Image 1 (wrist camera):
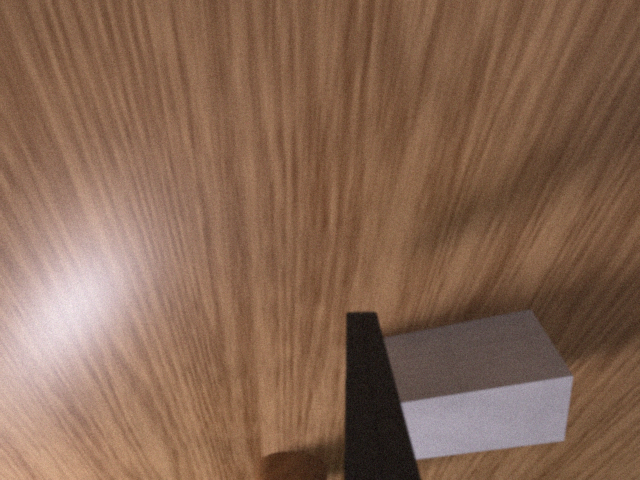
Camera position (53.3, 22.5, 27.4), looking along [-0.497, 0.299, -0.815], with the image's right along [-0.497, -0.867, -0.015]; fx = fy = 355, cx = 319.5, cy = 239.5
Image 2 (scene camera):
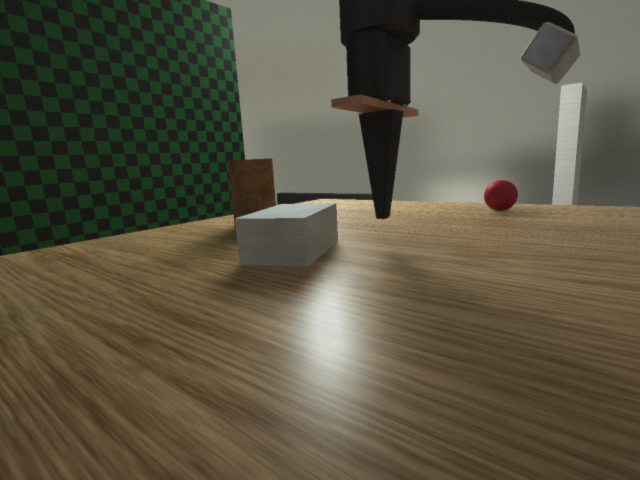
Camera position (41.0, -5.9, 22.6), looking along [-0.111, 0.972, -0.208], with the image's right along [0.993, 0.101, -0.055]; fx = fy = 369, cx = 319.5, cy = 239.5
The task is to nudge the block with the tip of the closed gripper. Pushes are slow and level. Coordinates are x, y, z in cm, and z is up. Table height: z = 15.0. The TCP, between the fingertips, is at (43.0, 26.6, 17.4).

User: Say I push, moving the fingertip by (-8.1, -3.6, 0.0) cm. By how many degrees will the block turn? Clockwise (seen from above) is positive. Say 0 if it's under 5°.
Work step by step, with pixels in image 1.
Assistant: The push goes from (360, 316) to (500, 391).
In image 1, it goes mostly right.
The center of mass is at (455, 389). Projected to the push's height, it's at (458, 400).
The push's line passes above the center of mass.
Pushing right, above the center of mass, turns it clockwise.
Answer: 29

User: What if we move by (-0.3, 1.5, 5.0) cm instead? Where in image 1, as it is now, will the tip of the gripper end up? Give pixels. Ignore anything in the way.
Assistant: (334, 459)
